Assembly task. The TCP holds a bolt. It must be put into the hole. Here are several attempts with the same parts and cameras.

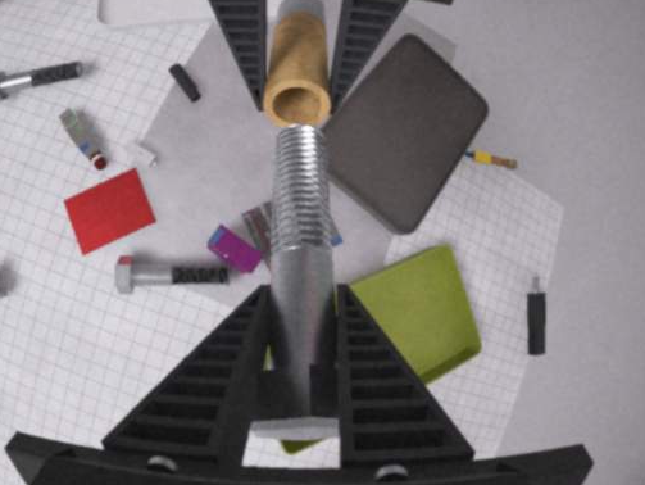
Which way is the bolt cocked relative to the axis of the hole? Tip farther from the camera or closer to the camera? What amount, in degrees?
farther, 1°
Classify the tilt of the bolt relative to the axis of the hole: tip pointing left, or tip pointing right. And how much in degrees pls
left, 1°
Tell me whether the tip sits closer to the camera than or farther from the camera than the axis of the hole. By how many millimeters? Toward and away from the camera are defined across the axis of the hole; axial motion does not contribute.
closer, 4.3 mm
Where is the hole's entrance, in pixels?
[296, 106]
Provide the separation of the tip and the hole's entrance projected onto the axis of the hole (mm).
27.2 mm

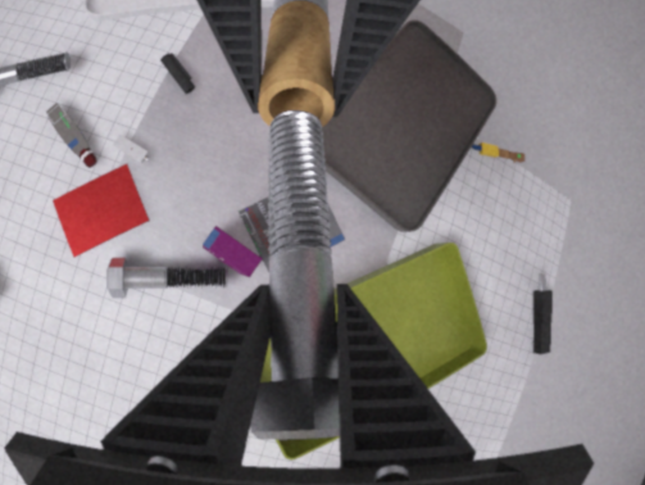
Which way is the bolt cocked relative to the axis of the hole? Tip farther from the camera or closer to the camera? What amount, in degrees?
closer, 4°
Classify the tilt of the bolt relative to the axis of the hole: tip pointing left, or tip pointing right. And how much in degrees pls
left, 3°
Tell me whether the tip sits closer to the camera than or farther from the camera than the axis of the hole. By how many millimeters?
0.0 mm
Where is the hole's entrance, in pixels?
[296, 108]
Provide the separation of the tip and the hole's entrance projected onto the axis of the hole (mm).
10.6 mm

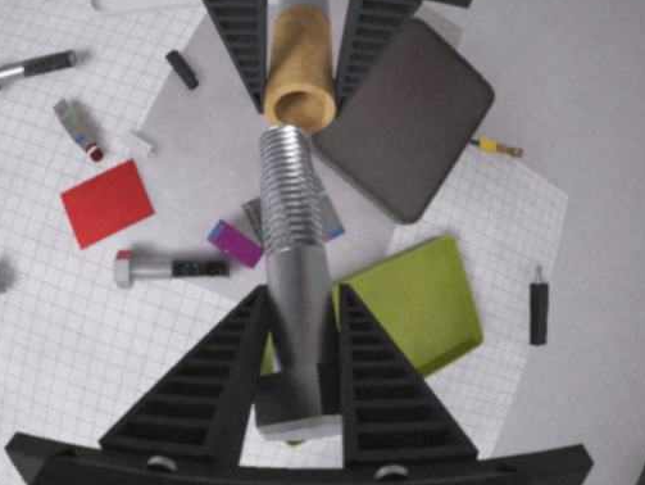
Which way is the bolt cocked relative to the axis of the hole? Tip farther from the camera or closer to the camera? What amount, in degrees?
farther, 5°
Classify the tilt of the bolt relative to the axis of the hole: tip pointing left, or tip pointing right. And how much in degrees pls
left, 6°
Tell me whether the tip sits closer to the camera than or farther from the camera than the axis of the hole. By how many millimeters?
farther, 0.8 mm
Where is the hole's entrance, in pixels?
[299, 110]
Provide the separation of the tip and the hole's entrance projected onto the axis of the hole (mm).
17.7 mm

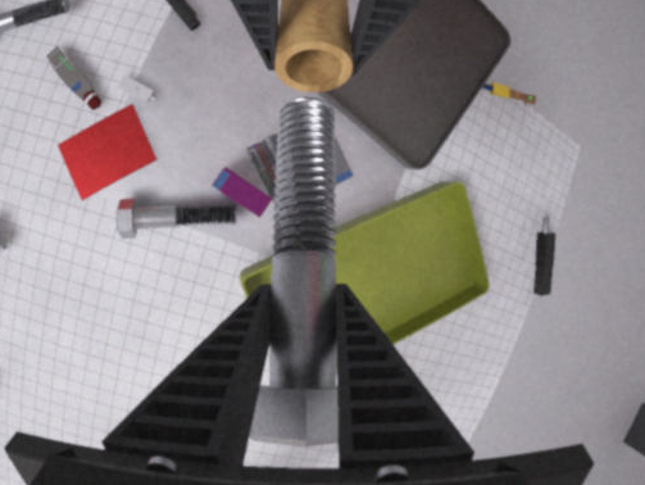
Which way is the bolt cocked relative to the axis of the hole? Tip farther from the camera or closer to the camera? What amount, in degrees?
closer, 1°
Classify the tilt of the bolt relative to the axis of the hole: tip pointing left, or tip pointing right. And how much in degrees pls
0°
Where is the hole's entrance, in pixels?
[313, 68]
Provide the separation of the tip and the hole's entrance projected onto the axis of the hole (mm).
21.6 mm

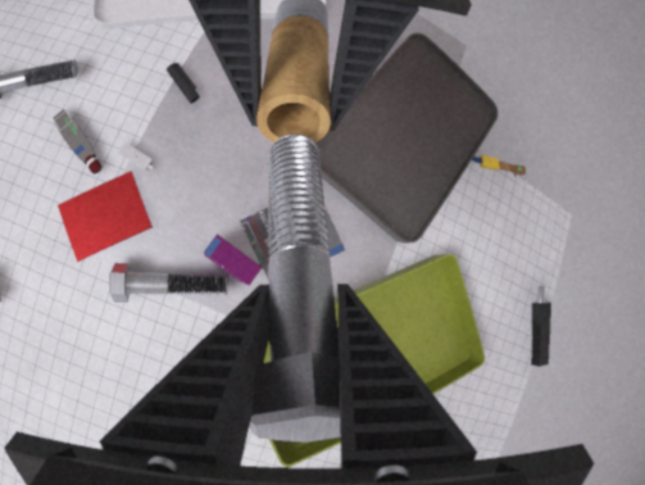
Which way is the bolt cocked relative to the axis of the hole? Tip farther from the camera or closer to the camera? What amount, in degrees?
farther, 7°
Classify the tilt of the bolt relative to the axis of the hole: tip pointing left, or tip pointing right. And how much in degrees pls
left, 4°
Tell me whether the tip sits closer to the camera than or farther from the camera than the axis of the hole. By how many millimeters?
farther, 7.1 mm
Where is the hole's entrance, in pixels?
[293, 122]
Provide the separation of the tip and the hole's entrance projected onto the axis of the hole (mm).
10.0 mm

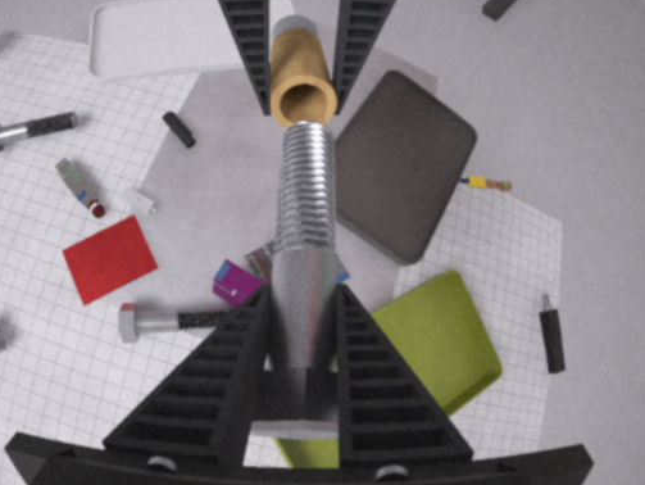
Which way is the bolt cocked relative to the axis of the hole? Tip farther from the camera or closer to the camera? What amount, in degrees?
closer, 10°
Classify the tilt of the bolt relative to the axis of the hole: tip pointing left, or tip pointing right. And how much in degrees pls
right, 7°
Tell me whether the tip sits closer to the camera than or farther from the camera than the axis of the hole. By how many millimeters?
closer, 1.8 mm
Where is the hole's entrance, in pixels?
[303, 104]
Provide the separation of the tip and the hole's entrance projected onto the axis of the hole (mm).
30.3 mm

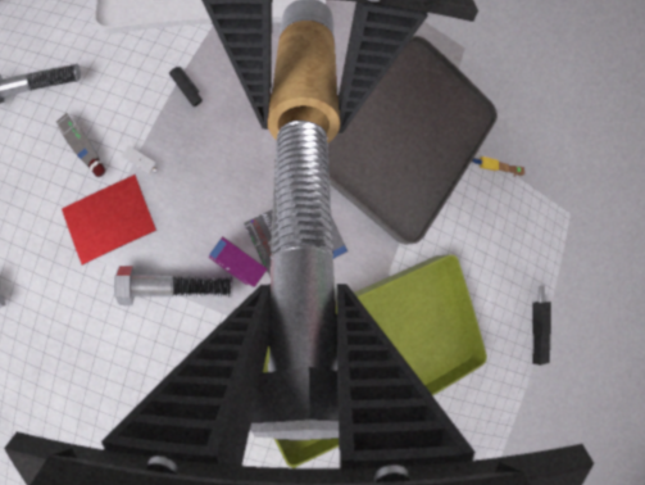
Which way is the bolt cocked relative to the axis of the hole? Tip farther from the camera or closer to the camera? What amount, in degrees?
0°
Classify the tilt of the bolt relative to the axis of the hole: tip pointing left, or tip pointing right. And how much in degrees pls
left, 1°
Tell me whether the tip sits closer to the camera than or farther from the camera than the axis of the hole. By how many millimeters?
closer, 3.7 mm
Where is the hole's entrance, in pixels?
[303, 125]
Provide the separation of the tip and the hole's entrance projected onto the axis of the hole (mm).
11.7 mm
